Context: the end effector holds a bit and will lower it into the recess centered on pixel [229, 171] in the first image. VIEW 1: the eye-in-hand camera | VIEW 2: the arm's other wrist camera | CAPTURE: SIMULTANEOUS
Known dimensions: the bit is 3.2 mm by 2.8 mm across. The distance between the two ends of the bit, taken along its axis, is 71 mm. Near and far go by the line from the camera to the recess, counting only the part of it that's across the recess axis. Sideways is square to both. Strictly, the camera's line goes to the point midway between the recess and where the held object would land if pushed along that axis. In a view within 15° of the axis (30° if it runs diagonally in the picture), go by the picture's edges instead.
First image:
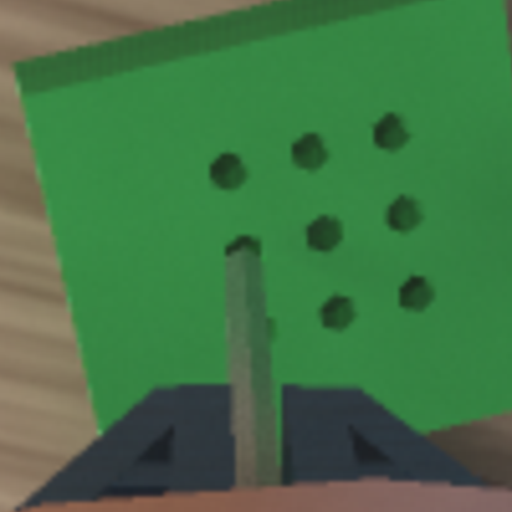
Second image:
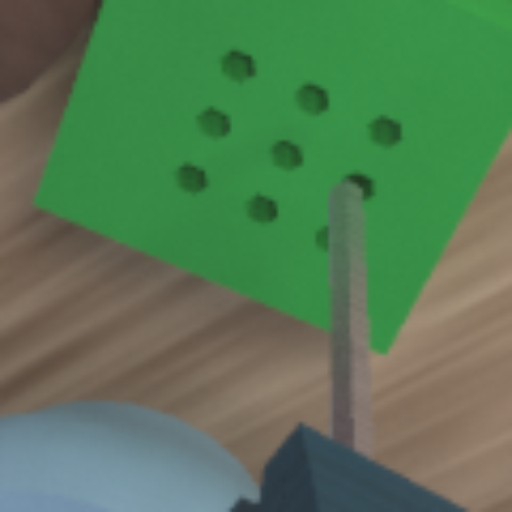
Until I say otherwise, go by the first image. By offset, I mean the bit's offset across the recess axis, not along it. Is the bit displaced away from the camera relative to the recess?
Yes

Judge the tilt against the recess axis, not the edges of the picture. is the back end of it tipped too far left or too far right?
left

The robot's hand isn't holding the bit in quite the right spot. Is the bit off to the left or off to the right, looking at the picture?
It's off to the left.

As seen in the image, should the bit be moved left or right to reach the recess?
Right

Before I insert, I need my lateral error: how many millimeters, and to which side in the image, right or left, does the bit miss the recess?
2.6 mm, left

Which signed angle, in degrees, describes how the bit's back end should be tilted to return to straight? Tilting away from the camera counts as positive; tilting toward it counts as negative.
+10°
